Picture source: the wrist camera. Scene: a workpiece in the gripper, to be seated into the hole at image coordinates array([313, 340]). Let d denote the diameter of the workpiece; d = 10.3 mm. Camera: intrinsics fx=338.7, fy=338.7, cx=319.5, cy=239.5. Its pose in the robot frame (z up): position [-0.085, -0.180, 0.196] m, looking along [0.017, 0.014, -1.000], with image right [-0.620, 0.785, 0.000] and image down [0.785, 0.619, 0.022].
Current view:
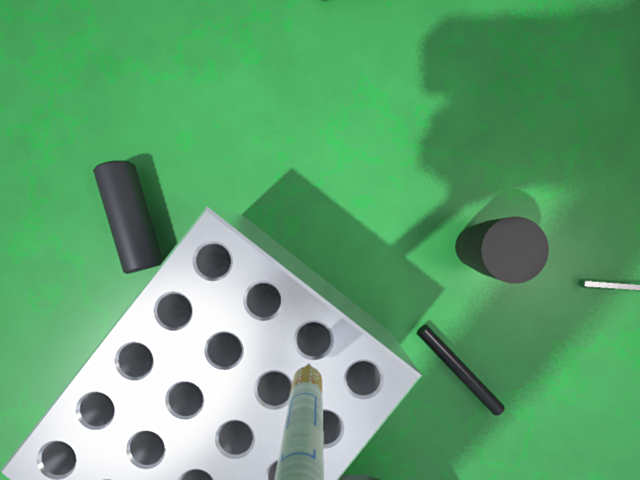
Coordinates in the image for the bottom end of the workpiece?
(308, 364)
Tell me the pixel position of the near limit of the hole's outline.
(314, 322)
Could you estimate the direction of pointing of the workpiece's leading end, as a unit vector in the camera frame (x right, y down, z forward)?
[0.00, -0.02, 1.00]
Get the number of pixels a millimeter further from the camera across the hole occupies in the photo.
2.5
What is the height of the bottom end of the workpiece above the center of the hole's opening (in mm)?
2.8 mm
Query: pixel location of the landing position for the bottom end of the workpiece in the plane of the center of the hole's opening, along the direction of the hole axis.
(309, 362)
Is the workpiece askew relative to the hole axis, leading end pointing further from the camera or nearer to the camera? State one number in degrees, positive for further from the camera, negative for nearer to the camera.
0
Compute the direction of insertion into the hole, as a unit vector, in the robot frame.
[0.00, 0.00, -1.00]
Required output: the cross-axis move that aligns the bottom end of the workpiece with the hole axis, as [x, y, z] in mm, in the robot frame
[-8.0, -4.1, 0.0]
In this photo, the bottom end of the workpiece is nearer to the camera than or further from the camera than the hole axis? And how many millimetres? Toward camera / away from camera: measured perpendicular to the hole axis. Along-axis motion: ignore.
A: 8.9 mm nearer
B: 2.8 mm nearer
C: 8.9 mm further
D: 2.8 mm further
C
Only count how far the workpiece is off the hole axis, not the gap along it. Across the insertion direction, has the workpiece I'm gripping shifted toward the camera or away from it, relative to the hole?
It has shifted away from the camera.
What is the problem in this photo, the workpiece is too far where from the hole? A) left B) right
A
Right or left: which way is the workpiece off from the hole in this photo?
It's off to the left.
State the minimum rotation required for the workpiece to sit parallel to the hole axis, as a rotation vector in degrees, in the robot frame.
[0, 0, 0]
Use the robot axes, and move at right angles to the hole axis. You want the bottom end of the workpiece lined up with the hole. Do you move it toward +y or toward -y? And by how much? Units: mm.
-y, 4.1 mm
